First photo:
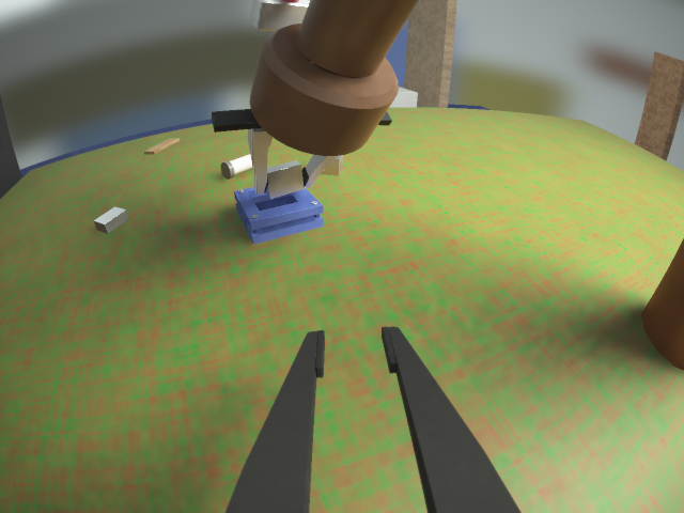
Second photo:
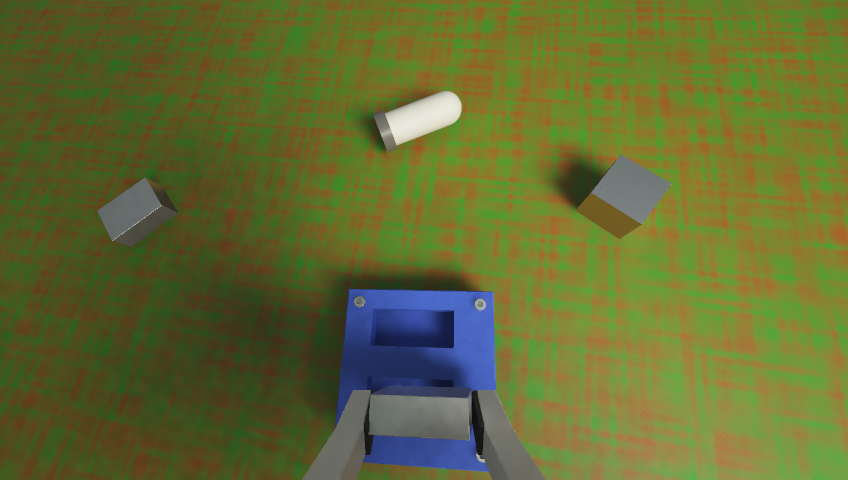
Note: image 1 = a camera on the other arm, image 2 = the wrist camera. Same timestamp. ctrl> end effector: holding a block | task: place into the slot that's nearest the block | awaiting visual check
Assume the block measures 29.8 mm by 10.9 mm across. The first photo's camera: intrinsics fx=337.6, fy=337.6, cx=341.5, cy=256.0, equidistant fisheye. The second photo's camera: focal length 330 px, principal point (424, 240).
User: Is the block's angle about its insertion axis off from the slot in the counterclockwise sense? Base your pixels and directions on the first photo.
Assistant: Yes.
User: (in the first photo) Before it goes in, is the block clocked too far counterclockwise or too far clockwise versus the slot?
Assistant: counterclockwise
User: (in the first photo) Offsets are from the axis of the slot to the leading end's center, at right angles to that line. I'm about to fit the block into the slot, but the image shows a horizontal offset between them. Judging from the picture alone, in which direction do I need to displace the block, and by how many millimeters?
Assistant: Left, 8.1 mm.
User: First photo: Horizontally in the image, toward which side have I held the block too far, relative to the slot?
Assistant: The right.
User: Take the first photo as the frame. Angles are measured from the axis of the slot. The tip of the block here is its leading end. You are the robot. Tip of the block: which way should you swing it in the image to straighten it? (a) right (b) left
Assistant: b
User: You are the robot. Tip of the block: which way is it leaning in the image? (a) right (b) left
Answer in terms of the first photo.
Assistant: a
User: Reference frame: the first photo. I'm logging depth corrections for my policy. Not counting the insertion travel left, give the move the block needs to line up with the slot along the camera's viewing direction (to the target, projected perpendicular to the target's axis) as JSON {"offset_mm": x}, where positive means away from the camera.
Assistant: {"offset_mm": -2.6}
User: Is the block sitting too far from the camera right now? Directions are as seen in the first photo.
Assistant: Yes
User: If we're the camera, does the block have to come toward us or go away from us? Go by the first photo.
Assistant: toward us
